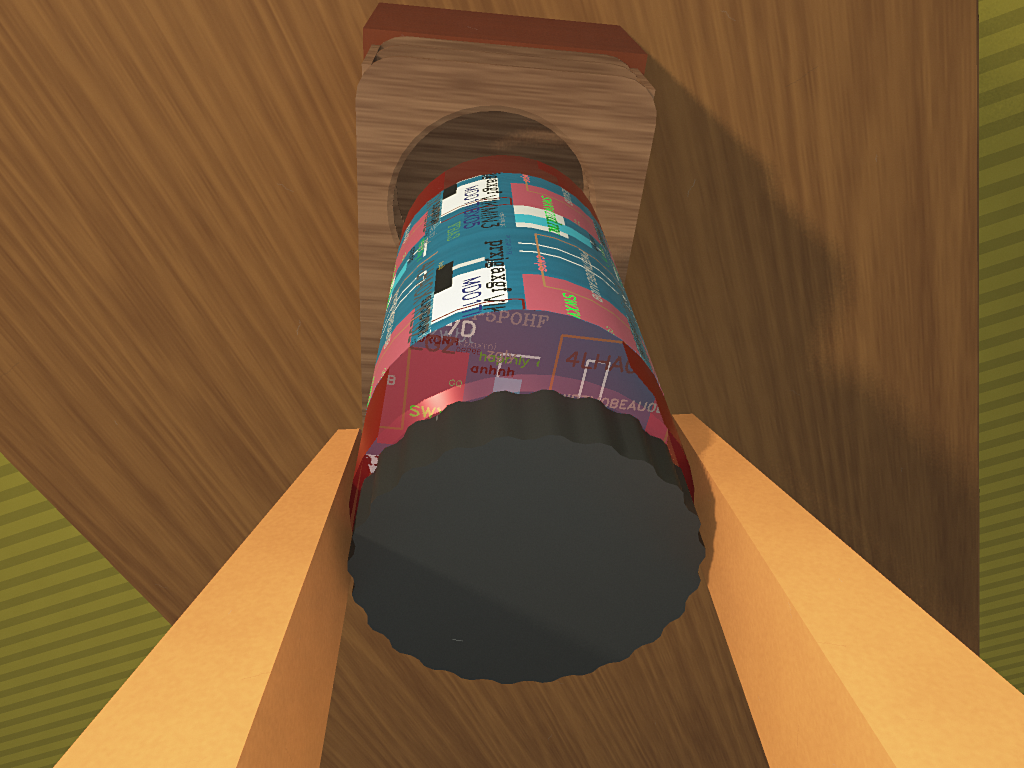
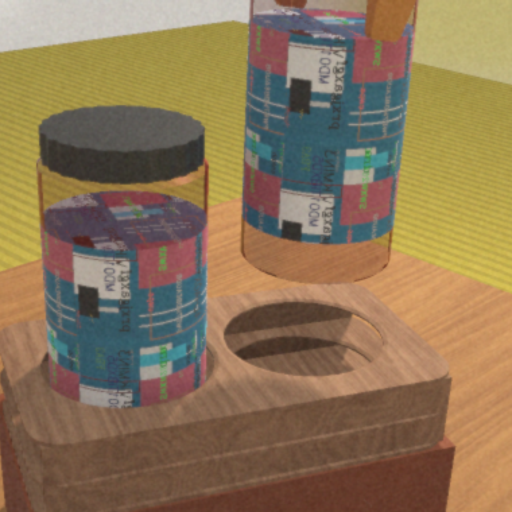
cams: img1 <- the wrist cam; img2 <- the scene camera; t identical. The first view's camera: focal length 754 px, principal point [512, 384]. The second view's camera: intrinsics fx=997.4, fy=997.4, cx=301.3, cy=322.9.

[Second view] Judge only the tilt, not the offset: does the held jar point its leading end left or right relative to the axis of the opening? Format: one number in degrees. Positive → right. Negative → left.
0
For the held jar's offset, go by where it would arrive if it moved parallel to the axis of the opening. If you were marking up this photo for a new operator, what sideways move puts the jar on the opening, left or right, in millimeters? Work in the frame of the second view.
Left, 2.6 mm
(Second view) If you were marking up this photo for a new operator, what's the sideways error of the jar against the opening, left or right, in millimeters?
Right, 2.6 mm
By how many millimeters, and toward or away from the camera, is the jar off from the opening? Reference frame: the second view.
0.7 mm toward the camera.
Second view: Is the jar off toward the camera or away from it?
toward
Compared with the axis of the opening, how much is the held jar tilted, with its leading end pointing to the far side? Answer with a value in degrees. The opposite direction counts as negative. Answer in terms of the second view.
-1
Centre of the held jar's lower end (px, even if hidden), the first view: [501, 253]
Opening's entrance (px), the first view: [492, 213]
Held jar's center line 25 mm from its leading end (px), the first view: [504, 289]
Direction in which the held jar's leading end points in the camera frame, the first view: [-0.04, -0.56, 0.83]
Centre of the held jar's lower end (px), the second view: [314, 255]
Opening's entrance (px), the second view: [303, 334]
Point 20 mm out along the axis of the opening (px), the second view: [306, 294]
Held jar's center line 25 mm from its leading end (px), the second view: [319, 200]
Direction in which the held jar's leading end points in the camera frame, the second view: [-0.06, 0.89, 0.44]
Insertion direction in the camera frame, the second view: [-0.06, 0.89, 0.45]
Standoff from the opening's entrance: 38.6 mm
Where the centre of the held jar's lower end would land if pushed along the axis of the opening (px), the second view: [309, 335]
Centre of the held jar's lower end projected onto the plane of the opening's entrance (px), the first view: [497, 208]
